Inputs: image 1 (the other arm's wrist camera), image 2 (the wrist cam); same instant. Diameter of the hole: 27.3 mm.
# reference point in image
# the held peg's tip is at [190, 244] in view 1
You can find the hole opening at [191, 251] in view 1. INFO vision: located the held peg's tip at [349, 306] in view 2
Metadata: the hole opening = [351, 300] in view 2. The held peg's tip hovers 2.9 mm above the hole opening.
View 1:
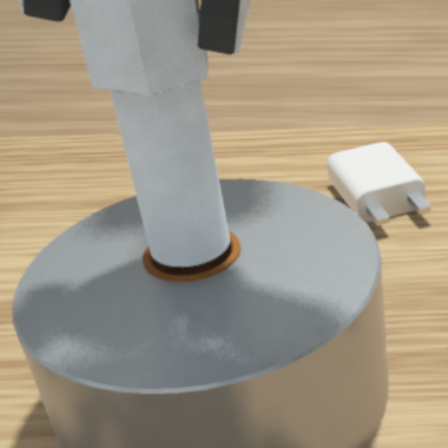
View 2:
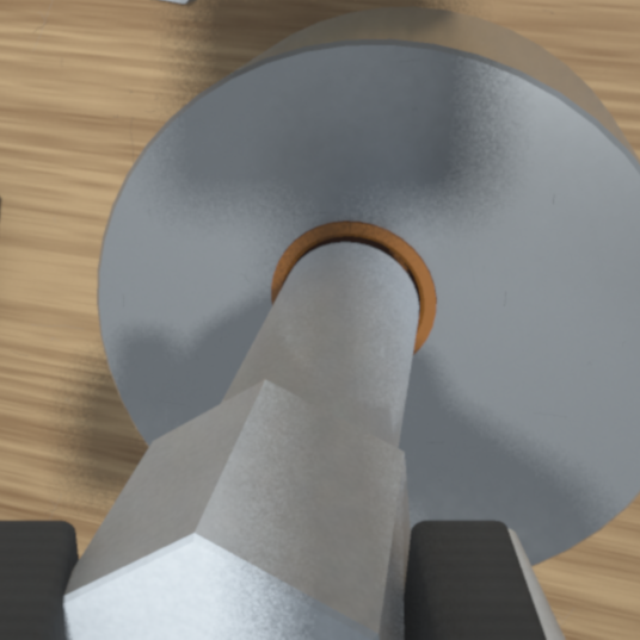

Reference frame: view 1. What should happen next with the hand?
It's lined up and straight, so push it straight in.
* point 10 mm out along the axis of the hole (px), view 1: [186, 227]
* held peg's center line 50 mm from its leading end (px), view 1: [161, 111]
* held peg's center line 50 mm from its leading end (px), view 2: [301, 449]
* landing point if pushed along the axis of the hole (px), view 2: [351, 300]
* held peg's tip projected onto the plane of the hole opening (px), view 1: [191, 250]
